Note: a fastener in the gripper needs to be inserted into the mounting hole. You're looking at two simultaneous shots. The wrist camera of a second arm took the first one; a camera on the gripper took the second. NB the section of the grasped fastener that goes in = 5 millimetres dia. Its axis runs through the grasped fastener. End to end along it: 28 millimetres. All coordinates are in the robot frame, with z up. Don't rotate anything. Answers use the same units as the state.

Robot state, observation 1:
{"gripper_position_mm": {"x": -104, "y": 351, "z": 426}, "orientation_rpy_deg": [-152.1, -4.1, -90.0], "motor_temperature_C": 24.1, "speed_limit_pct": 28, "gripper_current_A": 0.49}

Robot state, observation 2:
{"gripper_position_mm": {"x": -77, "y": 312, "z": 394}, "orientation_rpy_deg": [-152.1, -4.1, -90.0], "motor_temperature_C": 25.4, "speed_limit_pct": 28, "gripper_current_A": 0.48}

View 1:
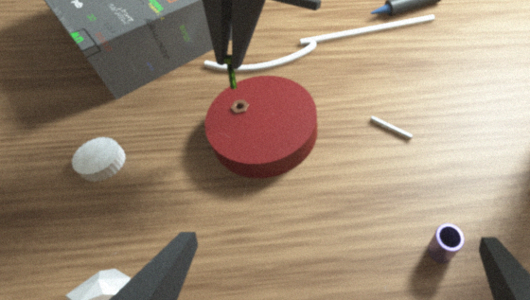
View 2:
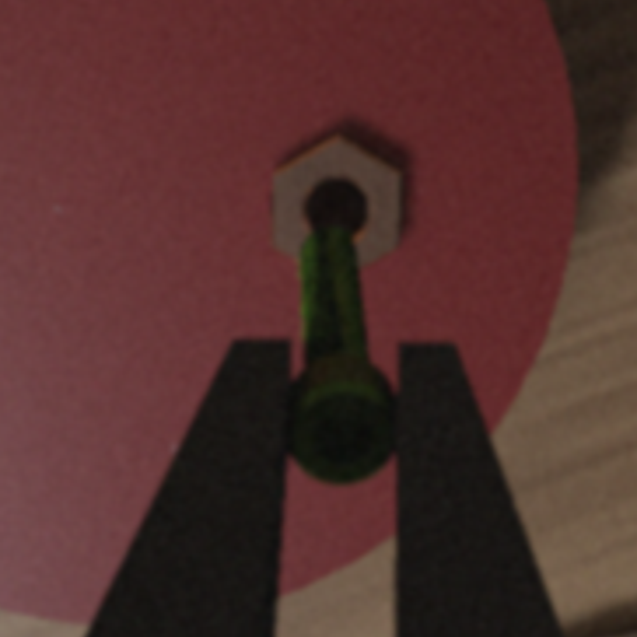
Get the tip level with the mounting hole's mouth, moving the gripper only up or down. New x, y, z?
{"x": -77, "y": 312, "z": 368}
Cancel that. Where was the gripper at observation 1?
{"x": -104, "y": 351, "z": 426}
